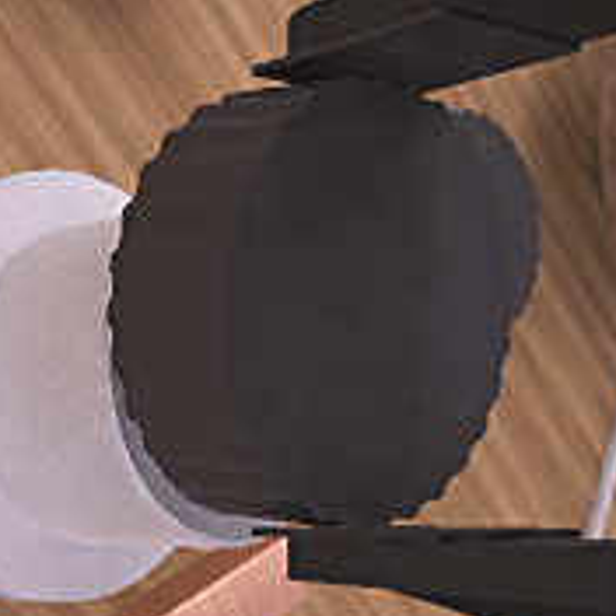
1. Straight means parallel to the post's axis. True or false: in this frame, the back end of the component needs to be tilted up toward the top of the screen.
True

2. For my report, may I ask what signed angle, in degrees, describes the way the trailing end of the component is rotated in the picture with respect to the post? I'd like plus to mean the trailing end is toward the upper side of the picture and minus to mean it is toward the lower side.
-5°

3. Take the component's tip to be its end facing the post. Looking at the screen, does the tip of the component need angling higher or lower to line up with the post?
Lower

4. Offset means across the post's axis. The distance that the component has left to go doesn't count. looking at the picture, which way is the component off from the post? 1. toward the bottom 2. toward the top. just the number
2
